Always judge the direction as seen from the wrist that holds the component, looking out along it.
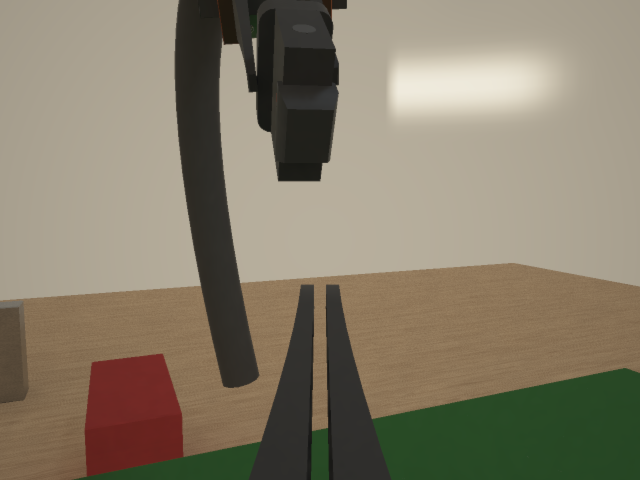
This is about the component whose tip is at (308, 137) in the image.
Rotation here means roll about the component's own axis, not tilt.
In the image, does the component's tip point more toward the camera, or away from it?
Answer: toward

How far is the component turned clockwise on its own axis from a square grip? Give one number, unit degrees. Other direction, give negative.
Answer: -7

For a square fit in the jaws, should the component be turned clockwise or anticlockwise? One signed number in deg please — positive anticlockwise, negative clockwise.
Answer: -7
